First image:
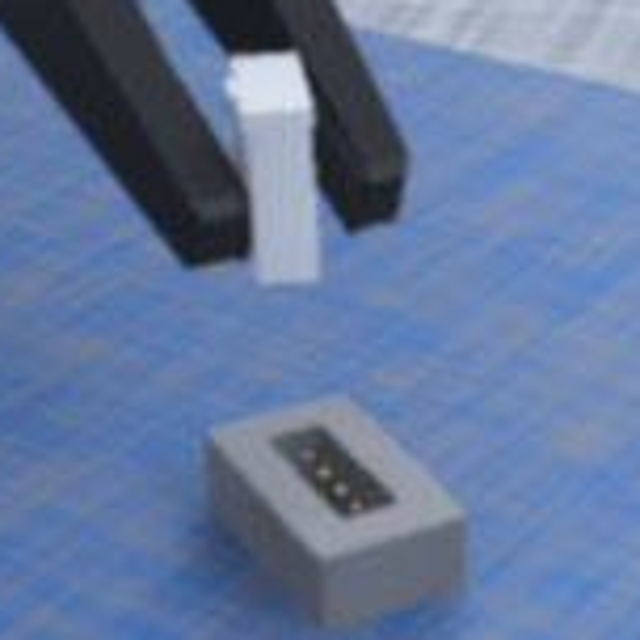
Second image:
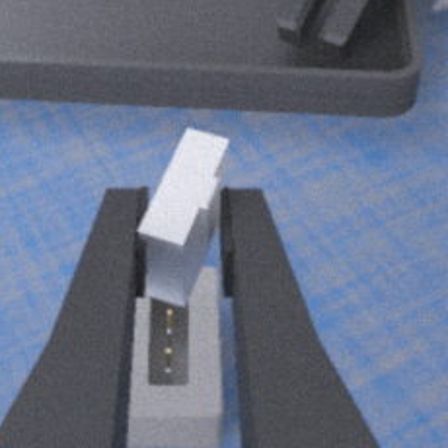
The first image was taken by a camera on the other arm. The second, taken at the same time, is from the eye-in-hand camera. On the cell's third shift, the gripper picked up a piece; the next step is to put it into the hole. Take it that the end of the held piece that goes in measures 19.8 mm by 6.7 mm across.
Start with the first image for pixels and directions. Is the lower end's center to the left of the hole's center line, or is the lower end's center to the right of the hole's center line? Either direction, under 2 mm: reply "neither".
Left

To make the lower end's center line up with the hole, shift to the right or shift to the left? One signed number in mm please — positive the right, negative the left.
4.3

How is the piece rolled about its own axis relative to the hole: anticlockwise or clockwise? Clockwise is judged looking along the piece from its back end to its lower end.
Clockwise

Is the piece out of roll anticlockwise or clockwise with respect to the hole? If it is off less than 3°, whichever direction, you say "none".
Clockwise

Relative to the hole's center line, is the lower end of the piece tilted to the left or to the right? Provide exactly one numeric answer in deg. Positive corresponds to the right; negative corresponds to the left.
1

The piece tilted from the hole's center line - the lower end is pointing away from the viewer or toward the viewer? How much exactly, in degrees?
6° toward

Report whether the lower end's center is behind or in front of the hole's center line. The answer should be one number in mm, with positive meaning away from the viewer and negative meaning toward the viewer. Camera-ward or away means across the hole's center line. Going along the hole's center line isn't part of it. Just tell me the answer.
1.3

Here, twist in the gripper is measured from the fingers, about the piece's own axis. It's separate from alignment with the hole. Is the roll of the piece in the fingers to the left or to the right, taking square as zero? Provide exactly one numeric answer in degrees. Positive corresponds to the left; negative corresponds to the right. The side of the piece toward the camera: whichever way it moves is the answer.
21
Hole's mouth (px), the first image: (331, 470)
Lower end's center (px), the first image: (282, 252)
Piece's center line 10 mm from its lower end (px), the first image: (275, 163)
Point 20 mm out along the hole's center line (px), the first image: (324, 314)
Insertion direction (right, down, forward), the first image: [0.01, 0.83, 0.56]
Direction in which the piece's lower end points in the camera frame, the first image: [0.04, 0.88, 0.47]
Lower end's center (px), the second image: (187, 252)
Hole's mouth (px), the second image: (168, 335)
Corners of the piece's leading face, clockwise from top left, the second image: (189, 201), (225, 212), (185, 308), (147, 295)
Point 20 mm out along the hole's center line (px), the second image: (167, 265)
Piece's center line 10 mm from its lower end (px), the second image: (186, 217)
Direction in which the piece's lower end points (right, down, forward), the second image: [0.02, 0.74, 0.67]
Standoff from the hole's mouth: 27.0 mm
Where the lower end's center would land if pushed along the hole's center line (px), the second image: (187, 349)
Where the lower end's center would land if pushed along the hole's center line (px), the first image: (293, 466)
